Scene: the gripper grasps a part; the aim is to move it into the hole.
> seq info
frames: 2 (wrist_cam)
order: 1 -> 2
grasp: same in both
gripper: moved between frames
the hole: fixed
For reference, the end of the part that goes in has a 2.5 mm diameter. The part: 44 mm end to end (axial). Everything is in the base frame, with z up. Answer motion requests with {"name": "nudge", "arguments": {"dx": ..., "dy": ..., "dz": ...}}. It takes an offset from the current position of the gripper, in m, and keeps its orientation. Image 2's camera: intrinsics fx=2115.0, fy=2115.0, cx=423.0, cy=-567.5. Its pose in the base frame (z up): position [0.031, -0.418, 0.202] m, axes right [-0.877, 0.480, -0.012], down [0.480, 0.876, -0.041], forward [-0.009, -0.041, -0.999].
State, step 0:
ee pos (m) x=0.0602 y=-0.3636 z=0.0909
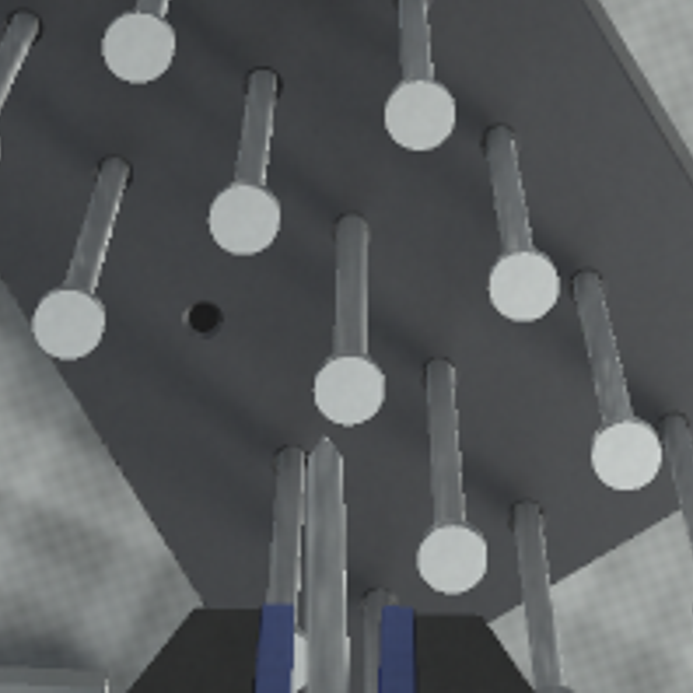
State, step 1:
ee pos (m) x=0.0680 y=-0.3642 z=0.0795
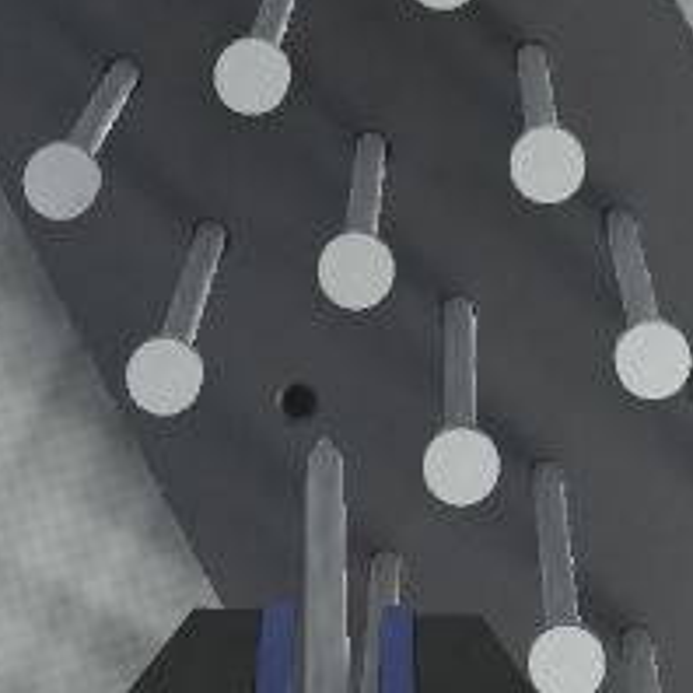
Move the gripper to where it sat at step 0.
{"name": "nudge", "arguments": {"dx": -0.0078, "dy": 0.0006, "dz": 0.0114}}
